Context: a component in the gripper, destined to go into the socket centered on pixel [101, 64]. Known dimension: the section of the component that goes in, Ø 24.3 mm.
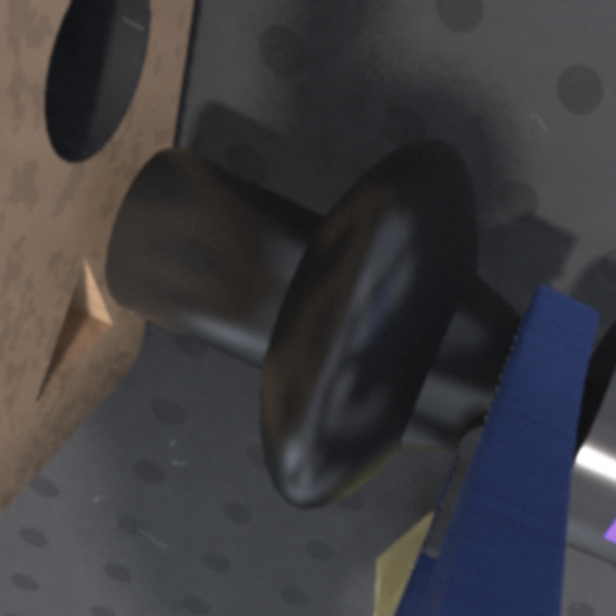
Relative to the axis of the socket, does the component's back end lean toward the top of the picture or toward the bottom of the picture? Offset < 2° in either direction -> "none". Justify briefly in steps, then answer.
Tip at [147, 226]
50 mm back along its center line: [473, 377]
If it were straight, that would be at [472, 380]
The difference has a component of 3.9 px toward the top of the picture
At about 6.43 px/mm, that's 3.9 / 6.43 = 0.6 mm
Its back end leans asin(0.6 / 50) = 1° that way, so its tip points toward the bottom of the picture
Final answer: none
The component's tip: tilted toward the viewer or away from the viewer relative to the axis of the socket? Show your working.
If it were straight, the component would be seen about 73° from end-on
It's seen about 71° from end-on
Its back end leans 73 - 71 = 2° toward the viewer, so its tip points away from the viewer
Final answer: away
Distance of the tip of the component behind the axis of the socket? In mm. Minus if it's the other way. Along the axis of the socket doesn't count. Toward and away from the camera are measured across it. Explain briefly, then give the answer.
Tip at [147, 226], socket at [101, 64]
Gap along the axis ≈ 8.1 mm
Pushed straight in, it lands at [89, 198]
Its miss has a component of 34.1 px away from the viewer
Scale that way ≈ 3.31 px/mm
Offset = 34.1 / 3.31 = 10.3 mm
Final answer: 10.3
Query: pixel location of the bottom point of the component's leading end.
[120, 302]
